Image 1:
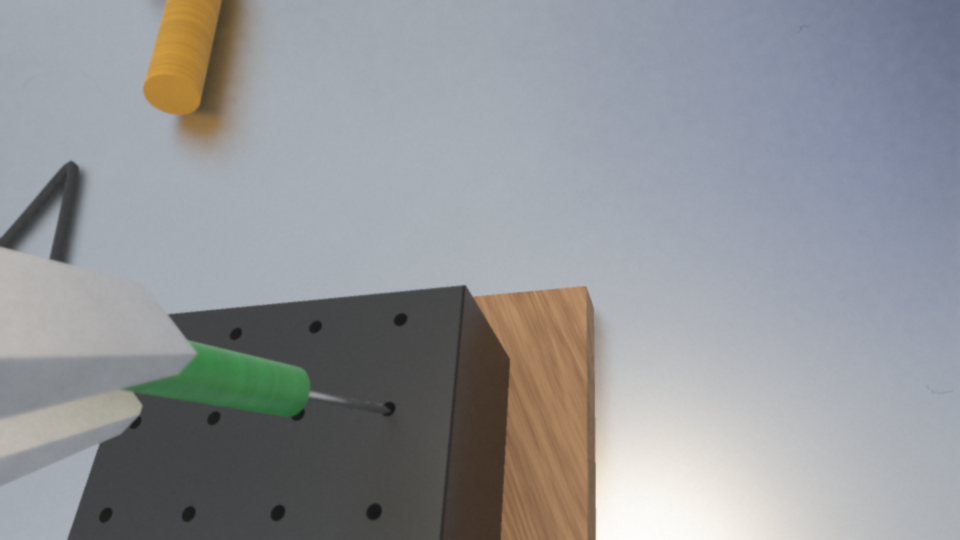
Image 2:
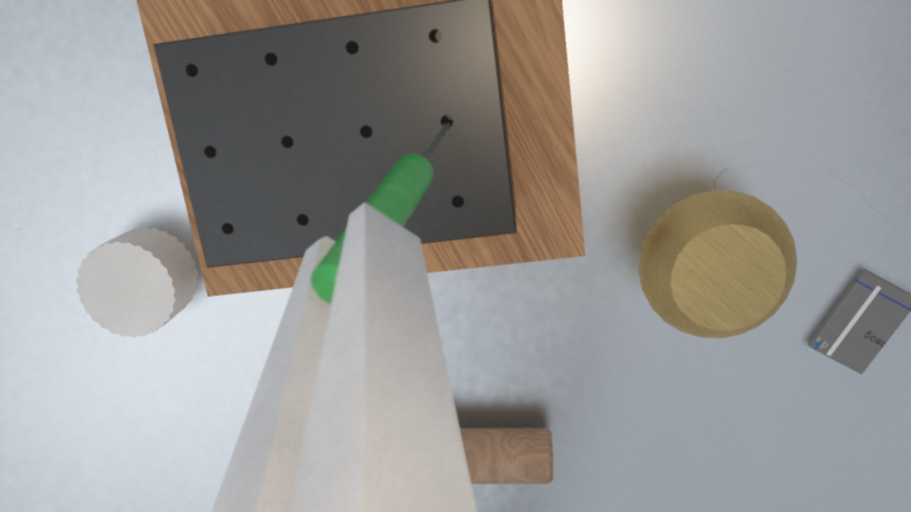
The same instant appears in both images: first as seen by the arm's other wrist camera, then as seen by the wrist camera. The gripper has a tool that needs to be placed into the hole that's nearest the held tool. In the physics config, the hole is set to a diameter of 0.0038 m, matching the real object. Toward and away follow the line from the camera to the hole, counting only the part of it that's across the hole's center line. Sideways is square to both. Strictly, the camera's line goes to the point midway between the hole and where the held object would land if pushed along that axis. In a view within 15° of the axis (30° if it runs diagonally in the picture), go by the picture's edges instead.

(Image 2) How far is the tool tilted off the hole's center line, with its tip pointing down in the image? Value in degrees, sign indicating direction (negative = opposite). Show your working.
Tip at [449, 123]
50 mm back along its center line: [392, 203]
If it were straight, that would be at [432, 148]
The difference has a component of 57.6 px down in the image
At about 4.32 px/mm, that's 57.6 / 4.32 = 13.3 mm
Its tail end leans asin(13.3 / 50) = 15° that way, so its tip points up in the image
Answer: -15

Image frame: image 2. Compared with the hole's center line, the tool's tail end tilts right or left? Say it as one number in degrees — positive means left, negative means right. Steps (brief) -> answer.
Tip at [449, 123]
50 mm back along its center line: [392, 203]
If it were straight, that would be at [432, 148]
The difference has a component of 42.1 px left
At about 4.34 px/mm, that's 42.1 / 4.34 = 9.7 mm
Its tail end leans asin(9.7 / 50) = 11° that way, so its tip points right
Answer: 11

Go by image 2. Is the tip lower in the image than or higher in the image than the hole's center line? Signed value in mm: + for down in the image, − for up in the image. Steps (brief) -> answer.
Tip at [449, 123], hole at [446, 121]
Gap along the axis ≈ 0.2 mm
Pushed straight in, it lands at [449, 123]
Its miss has a component of 1.9 px down in the image
Scale that way ≈ 3.49 px/mm
Offset = 1.9 / 3.49 = 0.5 mm
Answer: 0.5
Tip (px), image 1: [390, 411]
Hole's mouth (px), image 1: [388, 409]
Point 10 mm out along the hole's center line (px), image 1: [371, 392]
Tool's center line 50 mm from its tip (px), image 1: [224, 378]
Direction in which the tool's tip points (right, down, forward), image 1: [0.51, 0.27, 0.82]
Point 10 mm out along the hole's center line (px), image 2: [443, 125]
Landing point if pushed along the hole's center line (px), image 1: [390, 411]

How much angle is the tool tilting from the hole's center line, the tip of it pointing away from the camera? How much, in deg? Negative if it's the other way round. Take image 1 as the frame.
-1

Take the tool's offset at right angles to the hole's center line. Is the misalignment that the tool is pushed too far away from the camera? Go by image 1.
No

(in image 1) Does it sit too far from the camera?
No.
